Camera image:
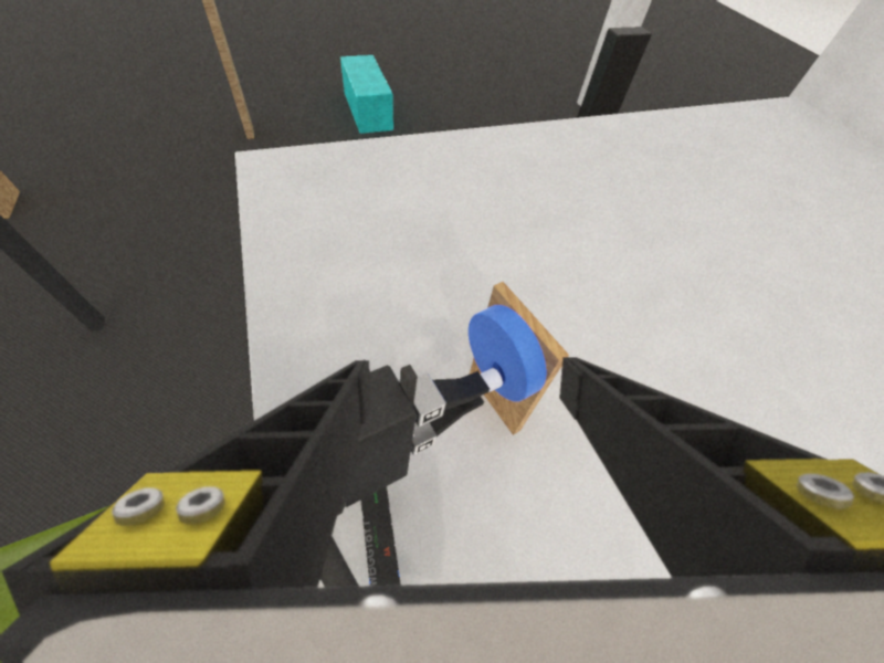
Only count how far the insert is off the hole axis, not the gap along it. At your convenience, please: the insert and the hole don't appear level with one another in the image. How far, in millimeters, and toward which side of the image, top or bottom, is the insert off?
Toward the bottom, 2.5 mm
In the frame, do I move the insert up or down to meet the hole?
up
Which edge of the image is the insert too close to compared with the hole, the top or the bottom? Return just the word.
bottom
